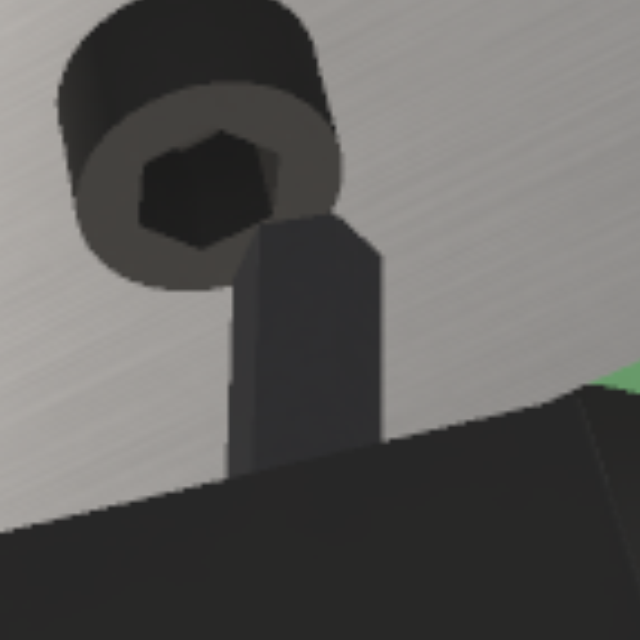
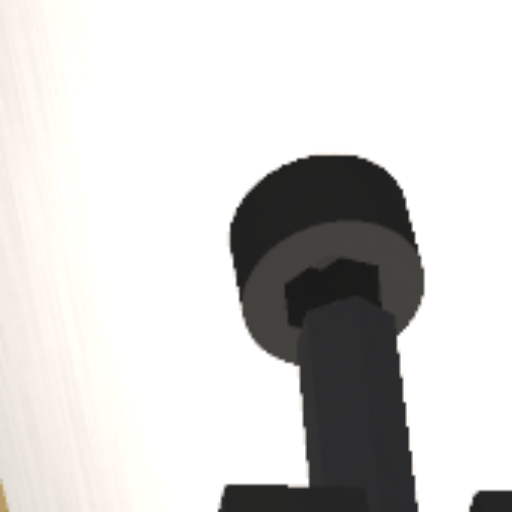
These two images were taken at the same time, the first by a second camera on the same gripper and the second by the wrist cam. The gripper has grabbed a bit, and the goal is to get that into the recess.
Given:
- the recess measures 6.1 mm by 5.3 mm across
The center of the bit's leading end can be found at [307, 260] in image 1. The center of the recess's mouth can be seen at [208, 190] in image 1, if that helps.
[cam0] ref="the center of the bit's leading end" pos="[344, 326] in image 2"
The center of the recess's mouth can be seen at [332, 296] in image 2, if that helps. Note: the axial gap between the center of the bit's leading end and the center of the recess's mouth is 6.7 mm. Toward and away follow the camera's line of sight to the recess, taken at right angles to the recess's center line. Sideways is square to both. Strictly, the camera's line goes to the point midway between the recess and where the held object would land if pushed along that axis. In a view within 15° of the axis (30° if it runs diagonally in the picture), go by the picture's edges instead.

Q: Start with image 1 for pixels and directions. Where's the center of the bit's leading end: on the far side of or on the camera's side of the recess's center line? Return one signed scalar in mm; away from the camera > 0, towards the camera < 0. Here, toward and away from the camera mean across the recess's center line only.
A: -1
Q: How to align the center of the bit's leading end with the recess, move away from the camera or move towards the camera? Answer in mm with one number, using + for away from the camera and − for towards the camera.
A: 1
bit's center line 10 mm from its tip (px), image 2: [359, 466]
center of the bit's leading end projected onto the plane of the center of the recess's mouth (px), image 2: [328, 253]
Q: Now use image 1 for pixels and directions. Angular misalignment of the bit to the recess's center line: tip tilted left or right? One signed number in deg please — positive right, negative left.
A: 9
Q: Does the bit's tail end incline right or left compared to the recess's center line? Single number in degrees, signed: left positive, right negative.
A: 9
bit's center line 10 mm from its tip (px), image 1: [304, 439]
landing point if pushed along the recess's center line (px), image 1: [280, 153]
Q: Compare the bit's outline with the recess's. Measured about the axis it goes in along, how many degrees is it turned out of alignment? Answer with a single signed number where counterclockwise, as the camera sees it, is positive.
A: -16 degrees
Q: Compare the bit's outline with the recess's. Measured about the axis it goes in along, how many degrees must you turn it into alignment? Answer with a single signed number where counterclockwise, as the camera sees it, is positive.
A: +16 degrees
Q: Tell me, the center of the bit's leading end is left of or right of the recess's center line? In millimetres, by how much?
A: 3 mm right
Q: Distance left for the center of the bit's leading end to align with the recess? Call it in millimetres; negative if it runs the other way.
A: 3
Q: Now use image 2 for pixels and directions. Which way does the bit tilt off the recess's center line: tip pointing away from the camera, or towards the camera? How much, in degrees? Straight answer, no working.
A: 8° towards
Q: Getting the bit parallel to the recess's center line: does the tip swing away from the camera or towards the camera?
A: away
